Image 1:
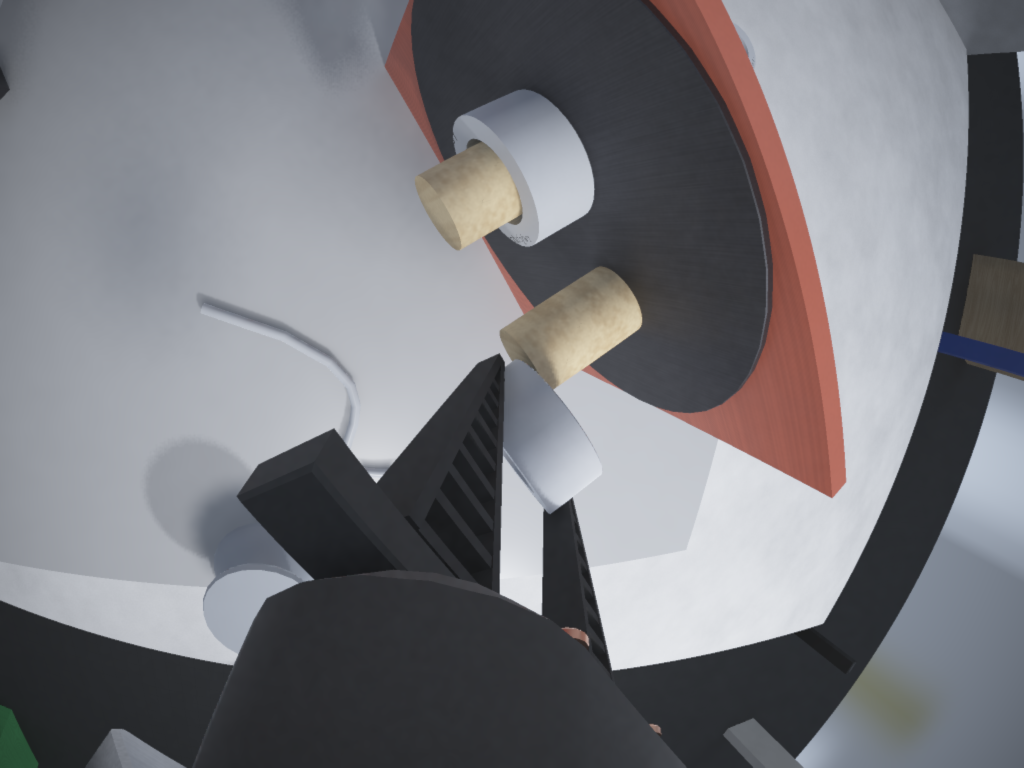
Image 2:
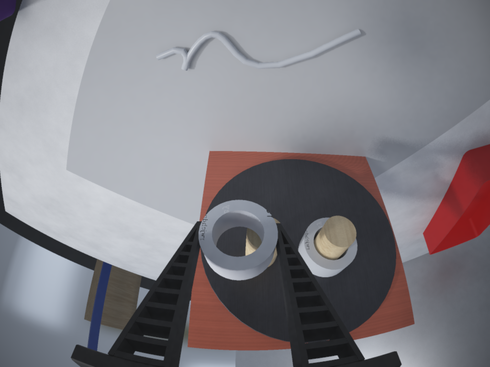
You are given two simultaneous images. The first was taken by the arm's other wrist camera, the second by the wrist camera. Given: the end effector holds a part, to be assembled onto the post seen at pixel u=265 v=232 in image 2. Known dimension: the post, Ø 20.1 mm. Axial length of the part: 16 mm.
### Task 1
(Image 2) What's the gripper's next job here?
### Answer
Tilt the part's back end 2.1 deg to the right, pivoting on its leading end. Shift the part 0.0127 m to the right and 0.0103 m away from the viewer. Then push it straight on.
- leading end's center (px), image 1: x=557, y=417
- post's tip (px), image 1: x=522, y=363
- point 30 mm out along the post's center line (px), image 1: x=423, y=430
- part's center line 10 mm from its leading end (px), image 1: x=525, y=441
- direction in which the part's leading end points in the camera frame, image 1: [0.80, -0.58, 0.14]
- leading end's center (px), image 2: x=239, y=246
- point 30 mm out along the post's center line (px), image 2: x=272, y=200
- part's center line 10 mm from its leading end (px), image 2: x=238, y=238
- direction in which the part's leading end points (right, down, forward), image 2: [0.02, 0.63, 0.78]
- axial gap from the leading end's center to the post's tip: 0.0008 m
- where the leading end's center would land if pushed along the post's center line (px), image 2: x=239, y=247
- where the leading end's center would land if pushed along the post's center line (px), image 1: x=560, y=415
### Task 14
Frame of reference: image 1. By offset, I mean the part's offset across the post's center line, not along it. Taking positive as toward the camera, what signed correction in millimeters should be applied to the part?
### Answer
-1.6 mm
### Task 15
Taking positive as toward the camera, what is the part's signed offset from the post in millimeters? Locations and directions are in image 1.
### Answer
+1.6 mm
